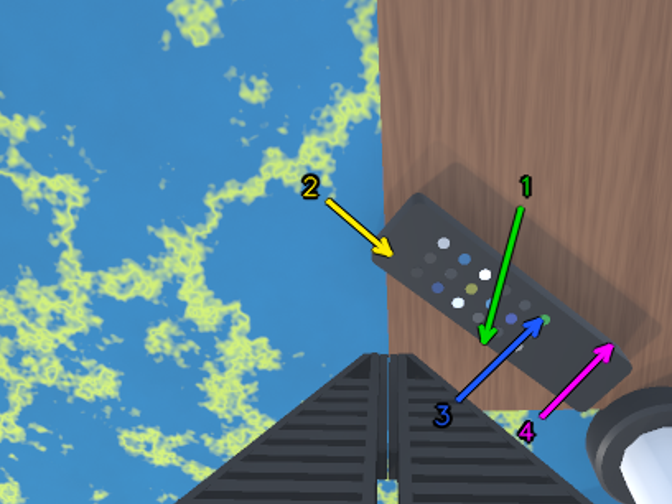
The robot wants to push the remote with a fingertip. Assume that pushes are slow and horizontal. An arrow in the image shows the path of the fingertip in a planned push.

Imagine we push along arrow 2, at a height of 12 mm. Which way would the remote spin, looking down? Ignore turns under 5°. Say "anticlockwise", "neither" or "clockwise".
neither
